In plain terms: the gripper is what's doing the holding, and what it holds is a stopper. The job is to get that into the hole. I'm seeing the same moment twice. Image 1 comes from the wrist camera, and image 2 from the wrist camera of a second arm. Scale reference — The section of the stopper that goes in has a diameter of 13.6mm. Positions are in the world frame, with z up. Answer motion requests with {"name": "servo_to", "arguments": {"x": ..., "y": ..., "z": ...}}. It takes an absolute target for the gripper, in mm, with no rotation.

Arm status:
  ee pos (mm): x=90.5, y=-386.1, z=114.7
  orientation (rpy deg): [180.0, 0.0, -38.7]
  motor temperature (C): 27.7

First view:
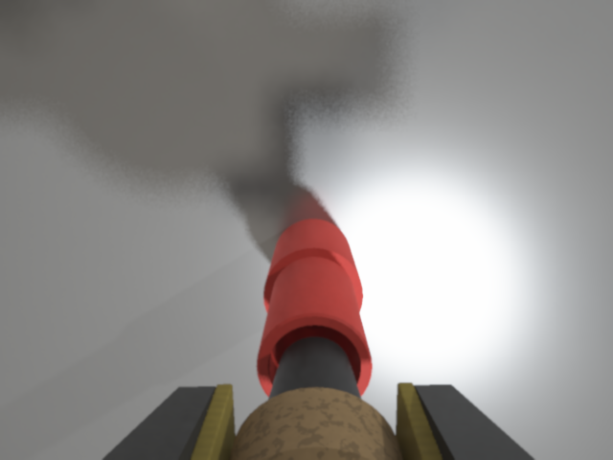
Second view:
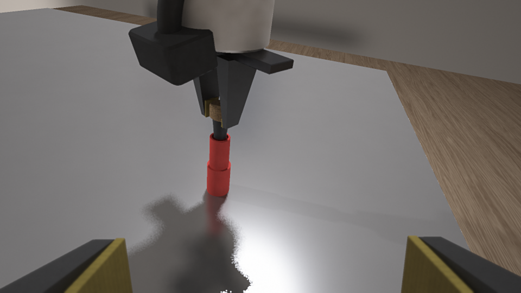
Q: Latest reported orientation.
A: [180.0, 0.0, -38.7]

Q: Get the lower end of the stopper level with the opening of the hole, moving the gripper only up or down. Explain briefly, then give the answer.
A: Now at x=90.5, y=-386.1, z=114.7
Move by x=0.0, y=0.0, z=-0.4
x: 90.5 + 0.0 = 90.5
y: -386.1 + 0.0 = -386.1
z: 114.7 - 0.4 = 114.3
Answer: {"name": "servo_to", "arguments": {"x": 90.5, "y": -386.1, "z": 114.3}}
